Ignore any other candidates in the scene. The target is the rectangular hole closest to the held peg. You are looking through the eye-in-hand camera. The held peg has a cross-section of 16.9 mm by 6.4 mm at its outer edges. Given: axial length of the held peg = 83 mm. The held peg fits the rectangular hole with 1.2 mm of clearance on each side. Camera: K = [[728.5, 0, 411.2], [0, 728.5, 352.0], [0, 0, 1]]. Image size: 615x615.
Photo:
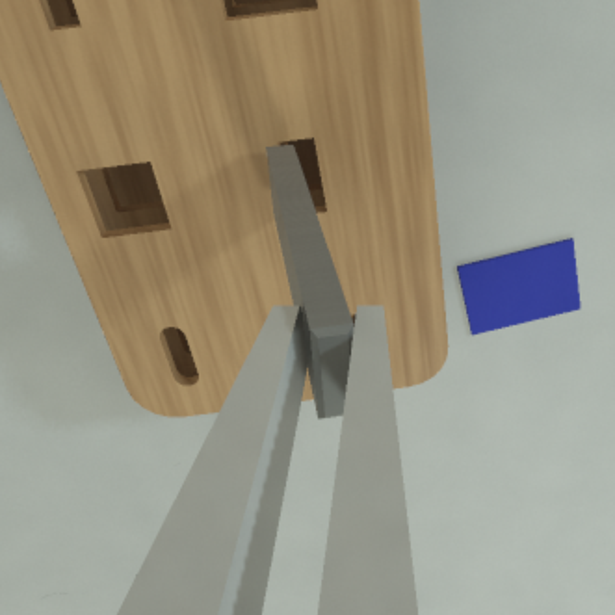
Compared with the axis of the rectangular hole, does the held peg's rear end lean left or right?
right
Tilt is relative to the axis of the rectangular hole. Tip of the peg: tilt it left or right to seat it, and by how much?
Right by 8°
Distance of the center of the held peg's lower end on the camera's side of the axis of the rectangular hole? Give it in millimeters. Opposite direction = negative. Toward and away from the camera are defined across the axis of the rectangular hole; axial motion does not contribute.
0
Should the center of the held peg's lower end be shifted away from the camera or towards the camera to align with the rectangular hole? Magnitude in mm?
0 mm
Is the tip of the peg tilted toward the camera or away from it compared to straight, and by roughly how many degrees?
Away from the camera, 2°
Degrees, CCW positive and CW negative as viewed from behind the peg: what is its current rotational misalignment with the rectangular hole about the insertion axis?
-6°
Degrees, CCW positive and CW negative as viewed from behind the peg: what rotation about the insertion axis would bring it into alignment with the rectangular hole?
6°
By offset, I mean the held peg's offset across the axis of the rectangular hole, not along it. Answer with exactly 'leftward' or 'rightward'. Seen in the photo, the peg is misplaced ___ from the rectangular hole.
leftward
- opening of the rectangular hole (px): [303, 178]
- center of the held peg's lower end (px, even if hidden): [282, 178]
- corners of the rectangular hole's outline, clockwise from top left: [277, 142], [314, 137], [327, 212], [292, 216]
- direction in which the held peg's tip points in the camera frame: [-0.24, -0.55, 0.80]
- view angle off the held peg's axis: 21 degrees
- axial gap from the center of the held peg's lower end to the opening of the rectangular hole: 3 mm
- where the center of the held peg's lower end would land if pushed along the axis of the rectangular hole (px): [283, 174]
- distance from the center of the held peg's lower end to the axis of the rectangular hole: 5 mm
